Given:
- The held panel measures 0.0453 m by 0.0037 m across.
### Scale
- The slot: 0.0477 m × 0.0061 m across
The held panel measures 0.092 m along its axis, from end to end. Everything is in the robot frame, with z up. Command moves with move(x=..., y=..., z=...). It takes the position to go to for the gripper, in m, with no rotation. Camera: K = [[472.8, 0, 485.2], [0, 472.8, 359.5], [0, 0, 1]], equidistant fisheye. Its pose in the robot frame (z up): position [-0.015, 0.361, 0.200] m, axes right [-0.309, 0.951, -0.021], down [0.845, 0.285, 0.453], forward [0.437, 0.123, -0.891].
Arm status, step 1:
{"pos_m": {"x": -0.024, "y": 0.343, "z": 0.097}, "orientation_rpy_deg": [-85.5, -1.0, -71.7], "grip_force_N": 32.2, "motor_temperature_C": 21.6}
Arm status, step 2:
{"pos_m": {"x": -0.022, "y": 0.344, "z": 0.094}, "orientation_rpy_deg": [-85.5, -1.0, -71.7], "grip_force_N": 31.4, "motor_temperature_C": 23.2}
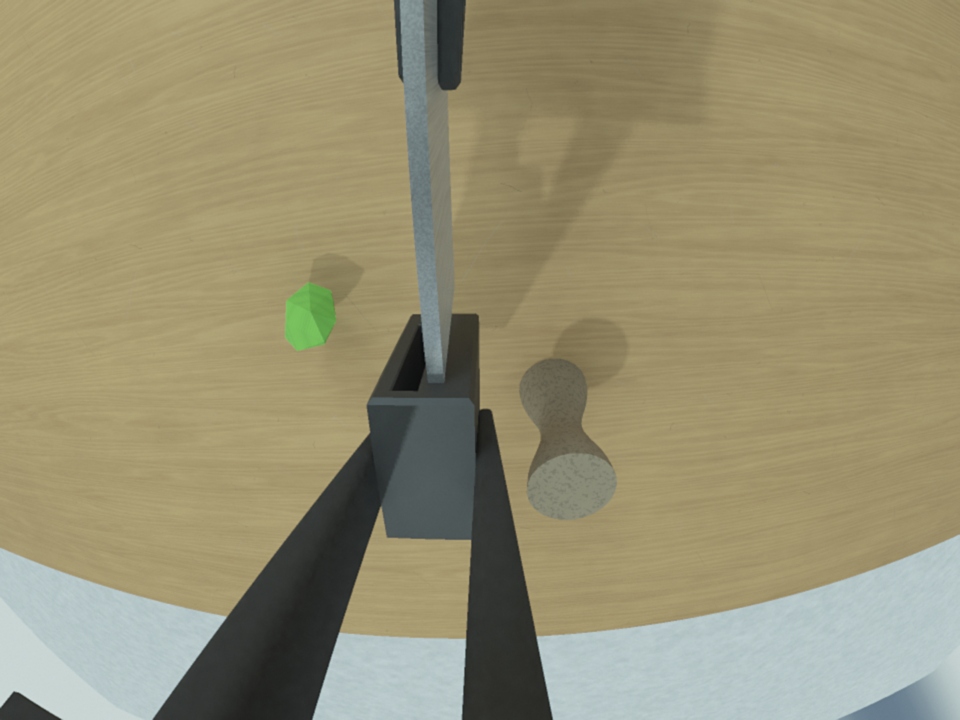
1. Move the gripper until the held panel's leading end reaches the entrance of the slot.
move(x=-0.014, y=0.339, z=0.096)
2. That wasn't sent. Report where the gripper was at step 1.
{"x": -0.024, "y": 0.343, "z": 0.097}
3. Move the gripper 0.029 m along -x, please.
move(x=-0.051, y=0.344, z=0.094)
